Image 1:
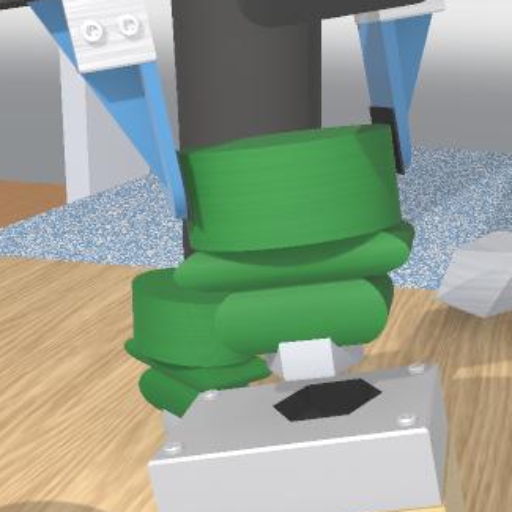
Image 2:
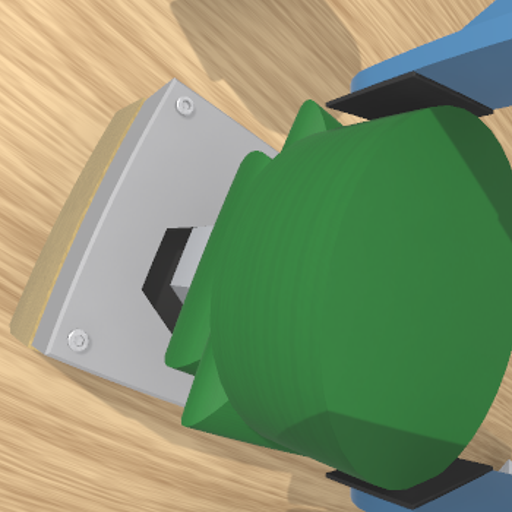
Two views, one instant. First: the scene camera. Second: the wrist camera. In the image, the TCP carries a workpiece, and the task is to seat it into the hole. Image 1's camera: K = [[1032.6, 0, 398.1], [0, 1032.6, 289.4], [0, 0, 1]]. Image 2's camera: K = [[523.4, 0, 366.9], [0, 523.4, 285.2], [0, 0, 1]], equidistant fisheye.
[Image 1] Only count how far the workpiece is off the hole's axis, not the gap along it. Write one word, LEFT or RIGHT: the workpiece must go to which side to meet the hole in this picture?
RIGHT

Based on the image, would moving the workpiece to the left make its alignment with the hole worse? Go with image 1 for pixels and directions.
Yes

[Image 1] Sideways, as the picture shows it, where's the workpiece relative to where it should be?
Too far left

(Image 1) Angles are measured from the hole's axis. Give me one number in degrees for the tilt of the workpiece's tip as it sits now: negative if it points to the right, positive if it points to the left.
+3°

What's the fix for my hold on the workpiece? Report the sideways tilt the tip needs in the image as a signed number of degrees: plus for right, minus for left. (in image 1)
3°
